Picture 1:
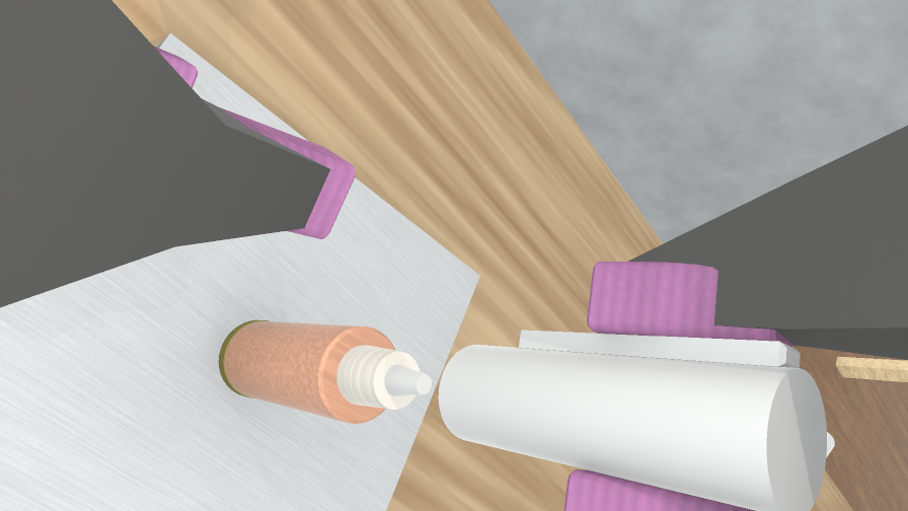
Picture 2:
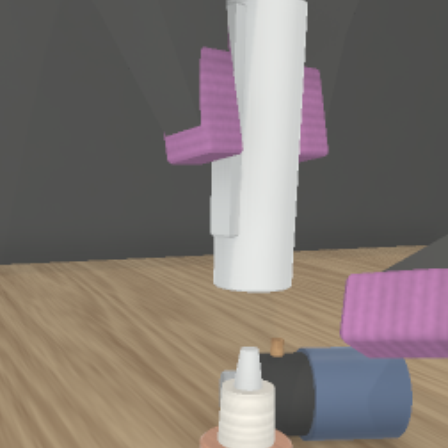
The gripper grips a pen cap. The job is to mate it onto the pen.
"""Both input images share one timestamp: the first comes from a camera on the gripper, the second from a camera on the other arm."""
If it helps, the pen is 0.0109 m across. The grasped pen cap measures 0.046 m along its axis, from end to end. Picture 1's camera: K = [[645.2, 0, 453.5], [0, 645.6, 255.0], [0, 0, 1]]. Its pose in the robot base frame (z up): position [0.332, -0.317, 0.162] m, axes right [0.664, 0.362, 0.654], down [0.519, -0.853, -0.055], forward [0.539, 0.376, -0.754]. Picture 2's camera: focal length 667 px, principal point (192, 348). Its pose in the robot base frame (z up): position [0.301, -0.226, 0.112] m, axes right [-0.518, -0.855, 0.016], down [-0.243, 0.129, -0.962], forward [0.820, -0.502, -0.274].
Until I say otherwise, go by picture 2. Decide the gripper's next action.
It's lined up and straight, so slide it straight on.
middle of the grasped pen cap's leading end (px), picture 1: (473, 392)
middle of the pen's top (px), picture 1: (423, 384)
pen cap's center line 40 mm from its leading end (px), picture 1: (738, 433)
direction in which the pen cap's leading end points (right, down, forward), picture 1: [-0.65, 0.05, 0.75]
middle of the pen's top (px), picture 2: (249, 348)
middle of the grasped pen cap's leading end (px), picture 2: (252, 285)
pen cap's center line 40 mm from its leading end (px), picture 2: (262, 44)
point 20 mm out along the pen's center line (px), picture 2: (254, 240)
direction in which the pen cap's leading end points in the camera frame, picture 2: [-0.02, 0.96, 0.27]
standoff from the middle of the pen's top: 12 mm
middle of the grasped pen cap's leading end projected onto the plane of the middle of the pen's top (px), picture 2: (249, 348)
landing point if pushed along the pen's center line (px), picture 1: (423, 384)

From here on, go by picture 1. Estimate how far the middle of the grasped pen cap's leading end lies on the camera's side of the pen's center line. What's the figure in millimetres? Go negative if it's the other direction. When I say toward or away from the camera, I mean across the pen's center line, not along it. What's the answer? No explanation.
0
